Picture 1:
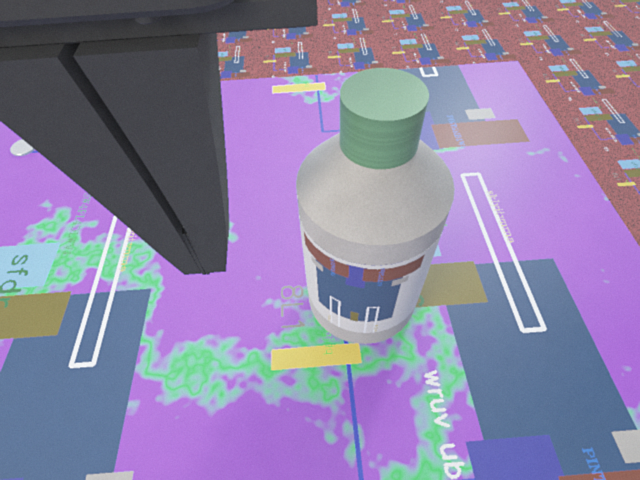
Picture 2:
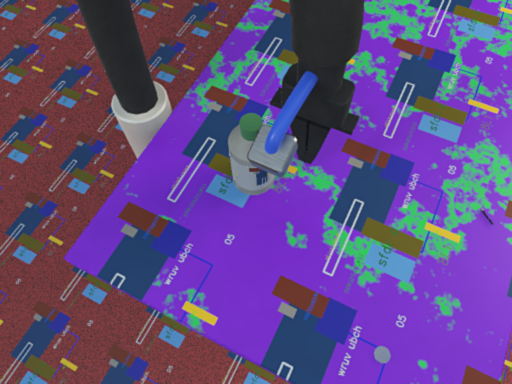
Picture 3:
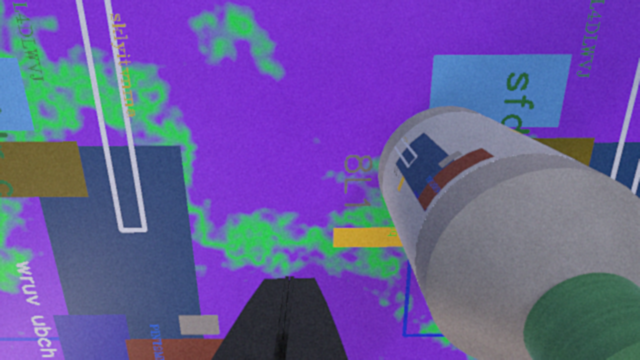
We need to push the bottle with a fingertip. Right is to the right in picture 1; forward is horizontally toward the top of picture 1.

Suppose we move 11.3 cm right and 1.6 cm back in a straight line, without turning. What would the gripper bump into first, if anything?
The bottle
